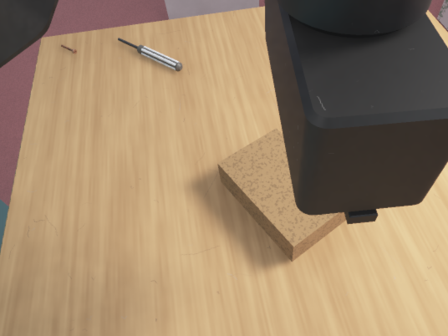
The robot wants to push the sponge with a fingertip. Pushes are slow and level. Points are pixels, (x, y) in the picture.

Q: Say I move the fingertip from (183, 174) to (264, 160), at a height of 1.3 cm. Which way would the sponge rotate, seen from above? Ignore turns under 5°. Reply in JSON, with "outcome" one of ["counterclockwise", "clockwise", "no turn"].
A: {"outcome": "clockwise"}

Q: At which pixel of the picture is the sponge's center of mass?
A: (283, 190)

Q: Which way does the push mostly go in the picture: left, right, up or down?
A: right
